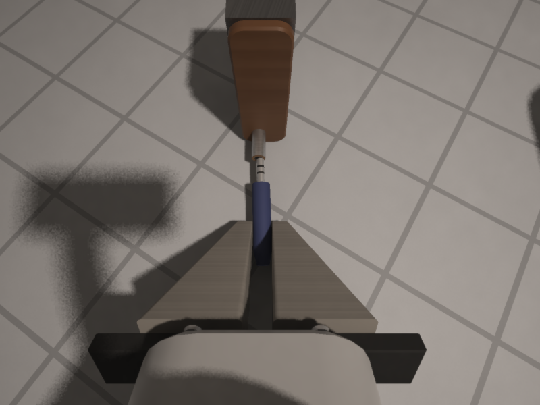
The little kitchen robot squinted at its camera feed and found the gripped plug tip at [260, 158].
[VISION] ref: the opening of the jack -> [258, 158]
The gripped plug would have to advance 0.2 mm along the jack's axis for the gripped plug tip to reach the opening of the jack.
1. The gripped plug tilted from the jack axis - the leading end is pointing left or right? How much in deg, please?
Left, 2°
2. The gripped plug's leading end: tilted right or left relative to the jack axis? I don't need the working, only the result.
Left
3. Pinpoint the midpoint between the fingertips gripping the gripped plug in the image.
[262, 228]
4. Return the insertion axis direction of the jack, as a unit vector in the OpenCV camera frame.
[0.00, -0.94, 0.33]
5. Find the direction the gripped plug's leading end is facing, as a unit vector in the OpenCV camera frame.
[-0.03, -0.96, 0.29]
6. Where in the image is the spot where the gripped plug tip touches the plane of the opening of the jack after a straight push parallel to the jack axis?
[260, 158]
